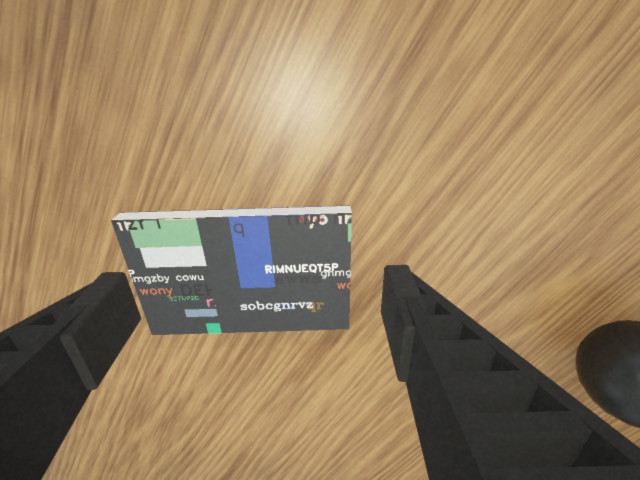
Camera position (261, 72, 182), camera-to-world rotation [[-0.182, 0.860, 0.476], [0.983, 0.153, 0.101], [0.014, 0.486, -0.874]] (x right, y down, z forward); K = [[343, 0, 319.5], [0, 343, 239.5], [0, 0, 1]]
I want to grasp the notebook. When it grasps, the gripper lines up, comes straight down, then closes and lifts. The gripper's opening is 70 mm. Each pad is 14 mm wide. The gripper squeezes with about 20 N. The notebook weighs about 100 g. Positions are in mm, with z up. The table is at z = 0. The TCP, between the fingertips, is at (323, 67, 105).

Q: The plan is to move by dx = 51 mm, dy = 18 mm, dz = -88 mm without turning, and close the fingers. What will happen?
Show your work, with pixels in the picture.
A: Open fingertips: (241, 273) and (361, 270)
Their height above the table: 17 mm
Way in: clear.
Between the pads: nothing. They close 5 mm short of it.
Answer: The fingers miss it, and close on air.

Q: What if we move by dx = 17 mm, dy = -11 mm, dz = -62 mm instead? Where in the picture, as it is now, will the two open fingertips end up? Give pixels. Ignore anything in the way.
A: (174, 237) and (326, 234)

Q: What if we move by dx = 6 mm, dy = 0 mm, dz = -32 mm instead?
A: (175, 254) and (362, 249)
